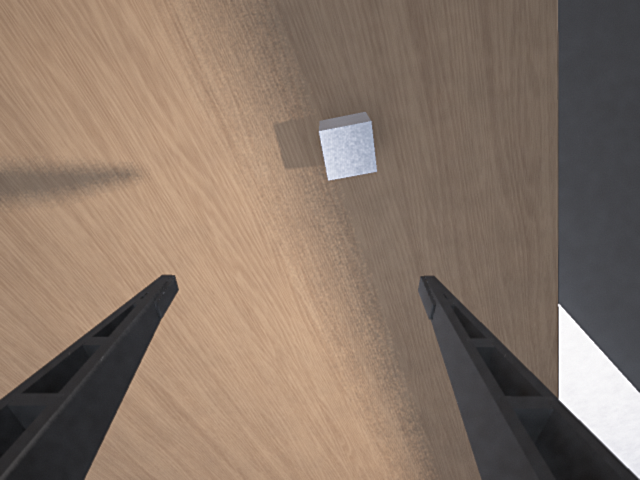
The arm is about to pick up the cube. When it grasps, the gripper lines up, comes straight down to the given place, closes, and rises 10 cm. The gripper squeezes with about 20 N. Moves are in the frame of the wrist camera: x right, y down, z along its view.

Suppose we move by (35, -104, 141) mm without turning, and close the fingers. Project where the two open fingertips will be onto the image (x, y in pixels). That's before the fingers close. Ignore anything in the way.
(292, 133) and (410, 133)

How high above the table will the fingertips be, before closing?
13 mm

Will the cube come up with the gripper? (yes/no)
yes

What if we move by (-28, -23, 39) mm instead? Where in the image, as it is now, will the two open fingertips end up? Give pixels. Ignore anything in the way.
(156, 229) and (343, 229)

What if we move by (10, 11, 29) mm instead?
(222, 296) and (420, 297)

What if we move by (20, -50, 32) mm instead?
(244, 174) and (439, 174)

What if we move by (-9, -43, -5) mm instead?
(149, 173) and (398, 173)

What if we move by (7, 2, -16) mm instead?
(179, 293) and (452, 294)

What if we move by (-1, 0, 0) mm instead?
(175, 282) and (416, 283)

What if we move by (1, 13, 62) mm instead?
(223, 291) and (389, 291)

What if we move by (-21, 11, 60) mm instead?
(185, 288) and (352, 289)
